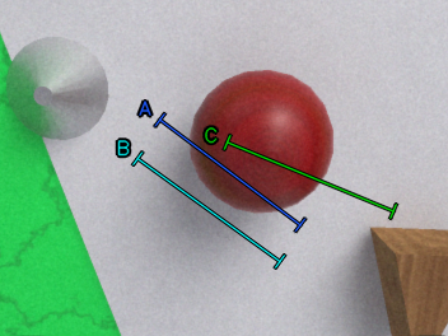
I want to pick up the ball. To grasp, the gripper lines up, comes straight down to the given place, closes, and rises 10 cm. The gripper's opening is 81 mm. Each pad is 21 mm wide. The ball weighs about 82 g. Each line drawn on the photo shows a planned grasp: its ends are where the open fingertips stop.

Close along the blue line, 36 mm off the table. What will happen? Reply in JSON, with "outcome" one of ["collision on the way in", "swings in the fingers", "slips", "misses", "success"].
{"outcome": "success"}
